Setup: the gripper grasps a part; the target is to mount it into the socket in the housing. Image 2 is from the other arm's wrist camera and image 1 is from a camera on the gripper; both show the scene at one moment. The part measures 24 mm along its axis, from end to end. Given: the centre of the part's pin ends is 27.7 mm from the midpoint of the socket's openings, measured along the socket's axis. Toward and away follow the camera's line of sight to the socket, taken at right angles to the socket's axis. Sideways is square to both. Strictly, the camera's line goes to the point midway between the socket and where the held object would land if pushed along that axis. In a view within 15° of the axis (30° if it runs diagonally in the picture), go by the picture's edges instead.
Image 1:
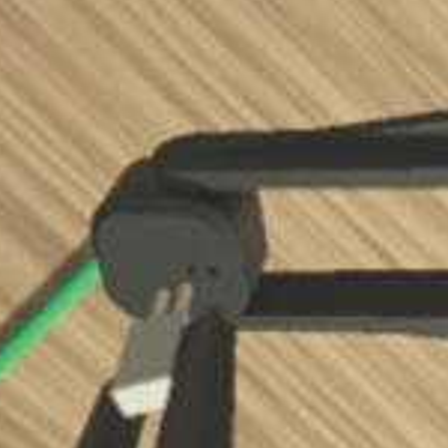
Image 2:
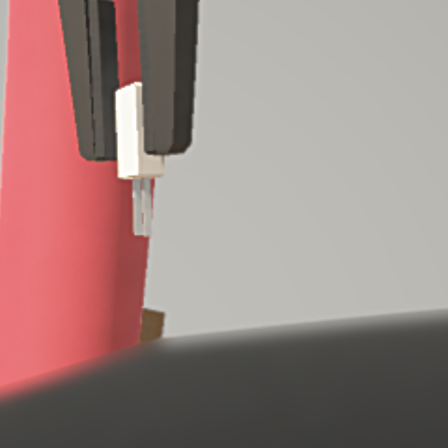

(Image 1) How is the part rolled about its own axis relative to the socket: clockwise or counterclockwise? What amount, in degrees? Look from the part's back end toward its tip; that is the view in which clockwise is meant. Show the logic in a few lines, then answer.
Across its tip, its midline runs from [160, 293] to [190, 285]
Matched to the socket, that would run from [159, 290] to [191, 288]
So it's rolled about 13° counterclockwise
Final answer: counterclockwise, 13°

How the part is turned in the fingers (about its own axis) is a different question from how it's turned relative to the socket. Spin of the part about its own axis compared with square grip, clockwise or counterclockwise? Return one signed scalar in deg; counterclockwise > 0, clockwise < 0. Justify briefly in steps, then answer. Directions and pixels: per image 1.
Across its tip, its midline runs from [160, 293] to [190, 285]
Square in the fingers, that would run from [163, 297] to [186, 281]
So it's rolled about 21° clockwise
Final answer: -21

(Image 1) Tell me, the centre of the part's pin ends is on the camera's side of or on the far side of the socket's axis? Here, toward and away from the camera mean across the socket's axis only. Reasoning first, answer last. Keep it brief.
Image 1: tip at [175, 289], socket at [201, 271]
Image 2: tip at [142, 235], socket at [49, 408]
Let g be the gap along the axis, d the offset away from image 1's camera, and s the offset to the right in image 1
s ≈ -2.1 mm
In image 1 it looks 4.0 mm out along the axis: 0.62 g + 0.78 d + 0.01 s = 4.0
In image 2 it looks 26.9 mm out along the axis: 0.99 g + 0.05 d - 0.09 s = 26.9
Solving: g = 27.8 mm, d = -17.0 mm
Final answer: camera's side

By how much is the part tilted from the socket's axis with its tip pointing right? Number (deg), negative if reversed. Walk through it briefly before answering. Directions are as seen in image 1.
Tip at [175, 289]
20 mm back along its center line: [151, 378]
If it were straight, that would be at [127, 377]
The difference has a component of 21.9 px right
At about 7.99 px/mm, that's 21.9 / 7.99 = 2.7 mm
Its back end leans asin(2.7 / 20) = 8° that way, so its tip points left
Final answer: -8
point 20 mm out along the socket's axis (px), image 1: [163, 342]
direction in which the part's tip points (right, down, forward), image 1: [-0.04, -0.61, 0.79]
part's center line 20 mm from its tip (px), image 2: [138, 111]
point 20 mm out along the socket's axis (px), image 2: [45, 289]
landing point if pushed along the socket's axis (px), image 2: [148, 409]
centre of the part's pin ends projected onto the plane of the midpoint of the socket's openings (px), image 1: [229, 190]

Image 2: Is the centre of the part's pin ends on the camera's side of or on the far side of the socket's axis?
camera's side

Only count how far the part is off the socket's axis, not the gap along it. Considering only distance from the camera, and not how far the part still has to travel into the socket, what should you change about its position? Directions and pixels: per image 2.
Move it farther from the camera

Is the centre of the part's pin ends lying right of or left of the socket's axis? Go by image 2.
right

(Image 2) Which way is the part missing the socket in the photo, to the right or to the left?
It's missing it to the right.
